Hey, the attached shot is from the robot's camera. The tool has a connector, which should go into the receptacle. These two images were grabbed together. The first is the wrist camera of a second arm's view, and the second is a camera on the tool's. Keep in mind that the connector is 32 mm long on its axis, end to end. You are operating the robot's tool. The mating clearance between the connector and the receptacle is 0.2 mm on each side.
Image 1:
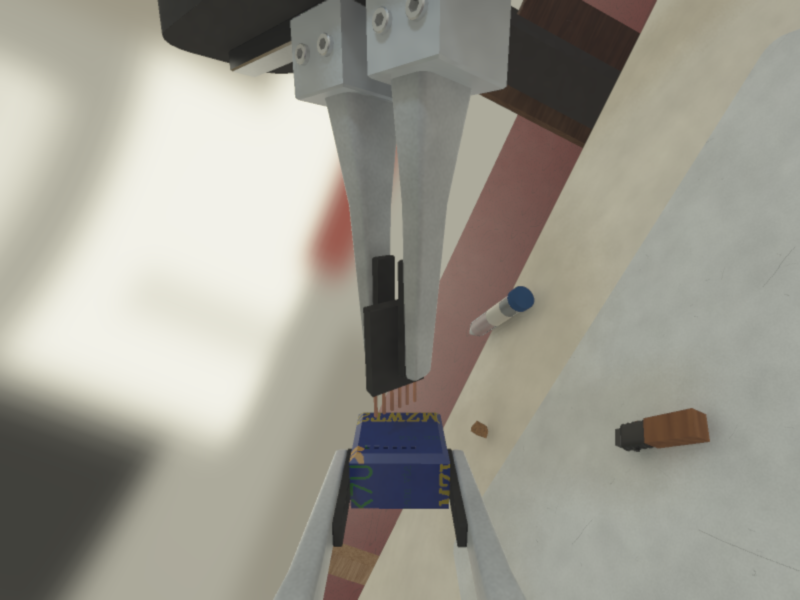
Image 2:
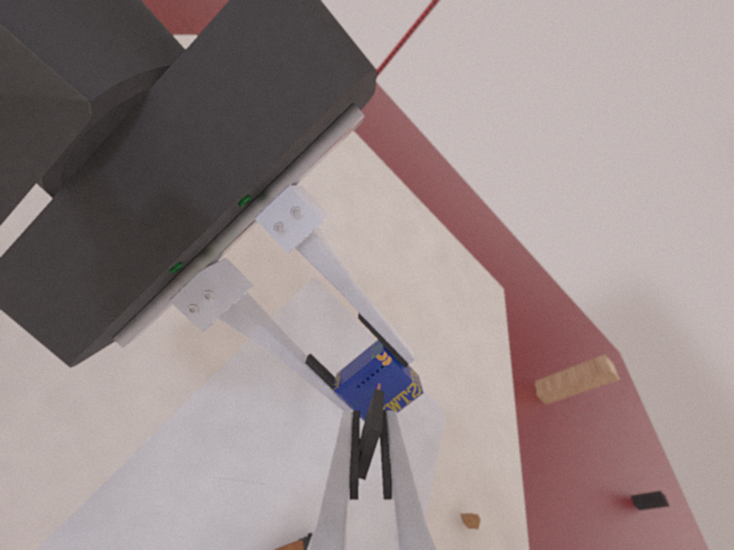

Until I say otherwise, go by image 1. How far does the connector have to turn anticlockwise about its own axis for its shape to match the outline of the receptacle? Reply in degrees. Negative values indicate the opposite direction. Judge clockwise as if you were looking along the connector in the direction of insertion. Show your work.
Across its leading end, its midline runs from (374, 416) to (415, 400)
Matched to the receptacle, that would run from (371, 408) to (419, 408)
So it's rolled about 32° anticlockwise
So: -32

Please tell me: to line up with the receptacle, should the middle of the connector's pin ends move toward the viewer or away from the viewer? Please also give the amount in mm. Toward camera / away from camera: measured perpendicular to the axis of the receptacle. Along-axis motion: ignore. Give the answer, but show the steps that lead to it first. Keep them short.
Image 1: leading end at (395, 408), receptacle at (390, 447)
Image 2: leading end at (374, 400), receptacle at (370, 377)
Let g be the gap along the axis, d the offset away from image 1's camera, and s the offset to the right in image 1
s ≈ 1.6 mm
In image 1 it looks 10.1 mm out along the axis: 0.82 g + 0.57 d = 10.1
In image 2 it looks 1.3 mm across the axis (right is positive): 0.66 d - 0.75 s = 1.3
Solving: g = 9.7 mm, d = 3.8 mm
So: 3.8 mm toward

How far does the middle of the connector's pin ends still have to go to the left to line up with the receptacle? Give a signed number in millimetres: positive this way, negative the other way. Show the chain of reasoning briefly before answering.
Leading end at (395, 408), receptacle at (390, 447)
Gap along the axis ≈ 9.7 mm
Pushed straight in, it lands at (396, 439)
Its miss has a component of 5.7 px to the right
Scale that way ≈ 3.56 px/mm
Offset = 5.7 / 3.56 = 1.6 mm
So: 1.6

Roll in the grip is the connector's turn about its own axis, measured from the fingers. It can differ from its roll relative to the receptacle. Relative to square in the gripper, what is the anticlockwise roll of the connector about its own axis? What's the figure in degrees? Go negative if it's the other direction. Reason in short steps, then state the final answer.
Across its leading end, its midline runs from (374, 416) to (415, 400)
Square in the fingers, that would run from (379, 420) to (410, 397)
So it's rolled about 17° clockwise
So: -17

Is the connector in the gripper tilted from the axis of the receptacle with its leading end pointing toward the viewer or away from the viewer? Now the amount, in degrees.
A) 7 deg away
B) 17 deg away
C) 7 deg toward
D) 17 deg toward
A

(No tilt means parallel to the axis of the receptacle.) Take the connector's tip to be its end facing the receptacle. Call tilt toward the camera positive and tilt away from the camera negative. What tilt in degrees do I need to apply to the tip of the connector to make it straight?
+7°
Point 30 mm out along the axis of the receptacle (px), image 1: (389, 344)
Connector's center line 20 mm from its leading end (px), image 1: (395, 345)
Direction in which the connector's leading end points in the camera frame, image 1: [0.01, 0.93, 0.36]
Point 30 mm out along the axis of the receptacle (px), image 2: (371, 426)
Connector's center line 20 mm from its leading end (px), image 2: (370, 430)
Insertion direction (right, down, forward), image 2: [0.01, -0.23, 0.97]
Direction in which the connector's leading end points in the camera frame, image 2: [0.09, -0.13, 0.99]
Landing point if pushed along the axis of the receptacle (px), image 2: (373, 386)

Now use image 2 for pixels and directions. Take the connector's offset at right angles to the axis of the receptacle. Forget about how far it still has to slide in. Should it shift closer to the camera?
Yes

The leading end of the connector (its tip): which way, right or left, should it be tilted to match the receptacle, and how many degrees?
Left, 5°

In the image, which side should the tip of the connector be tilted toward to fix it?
Left
